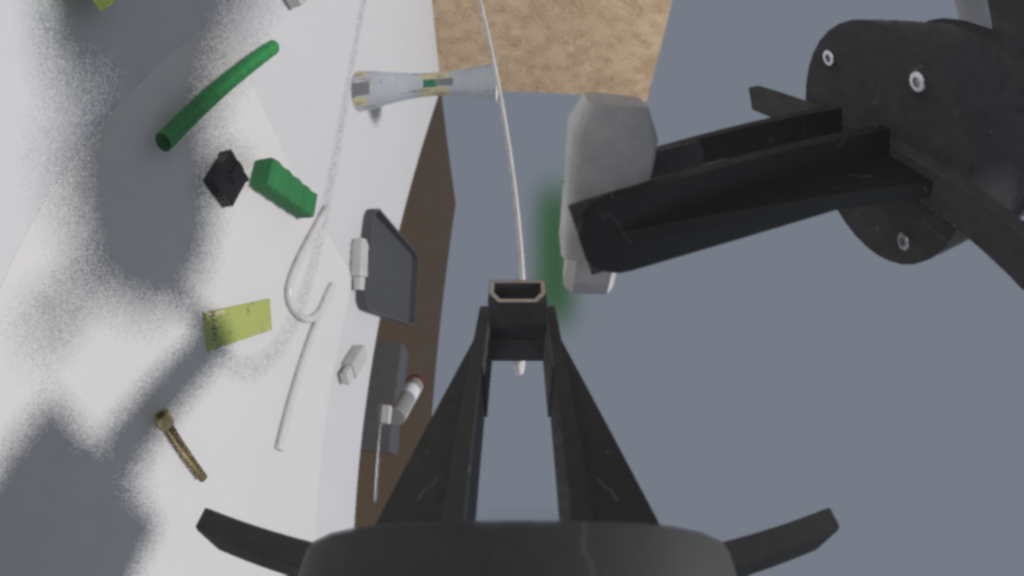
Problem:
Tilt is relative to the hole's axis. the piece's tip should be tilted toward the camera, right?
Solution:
yes
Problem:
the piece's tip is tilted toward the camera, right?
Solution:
no
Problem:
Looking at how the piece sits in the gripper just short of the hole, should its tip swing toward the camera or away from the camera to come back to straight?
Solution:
Its tip should swing 7.5° toward the camera.
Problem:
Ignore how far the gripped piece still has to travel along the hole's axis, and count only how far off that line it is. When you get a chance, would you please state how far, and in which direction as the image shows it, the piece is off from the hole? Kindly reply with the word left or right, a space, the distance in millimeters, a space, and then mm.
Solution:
right 19.3 mm
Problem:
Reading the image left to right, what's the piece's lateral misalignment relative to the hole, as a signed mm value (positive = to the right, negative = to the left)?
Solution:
+19.3 mm
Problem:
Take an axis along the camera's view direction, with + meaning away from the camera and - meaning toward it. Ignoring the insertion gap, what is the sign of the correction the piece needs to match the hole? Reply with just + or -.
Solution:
+
